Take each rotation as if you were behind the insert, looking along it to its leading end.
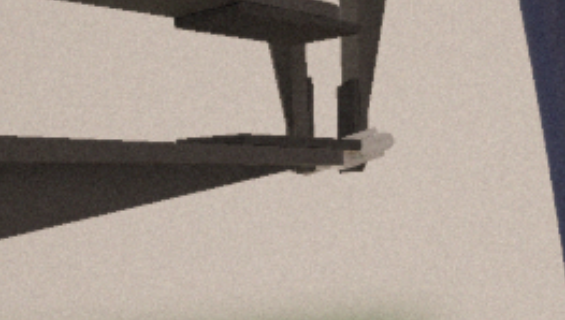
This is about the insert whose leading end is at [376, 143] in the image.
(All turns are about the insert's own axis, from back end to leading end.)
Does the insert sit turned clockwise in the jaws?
yes
